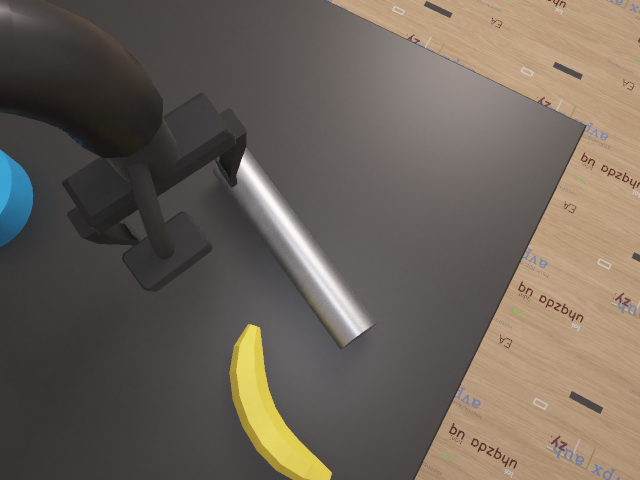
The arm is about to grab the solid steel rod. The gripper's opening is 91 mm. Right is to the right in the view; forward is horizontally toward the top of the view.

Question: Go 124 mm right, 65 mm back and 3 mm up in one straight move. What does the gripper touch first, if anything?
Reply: Nothing
